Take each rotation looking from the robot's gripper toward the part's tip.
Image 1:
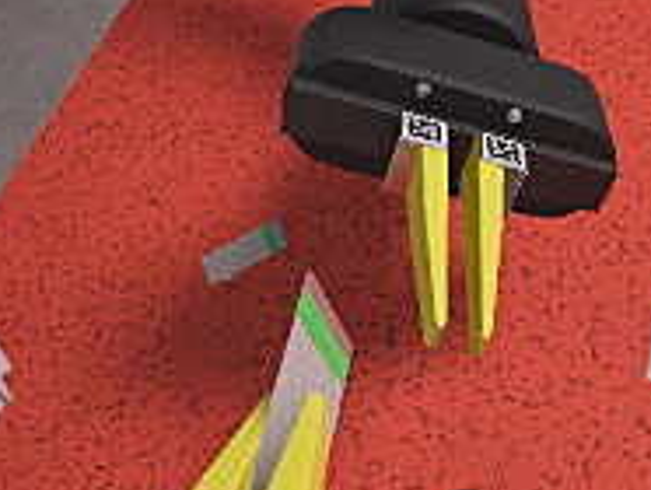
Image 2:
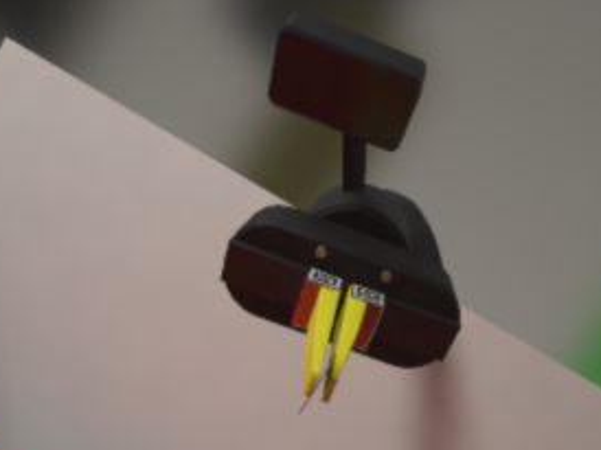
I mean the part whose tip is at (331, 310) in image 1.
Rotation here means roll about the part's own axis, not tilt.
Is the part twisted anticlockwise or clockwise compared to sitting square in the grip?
Anticlockwise

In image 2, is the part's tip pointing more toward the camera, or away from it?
Toward
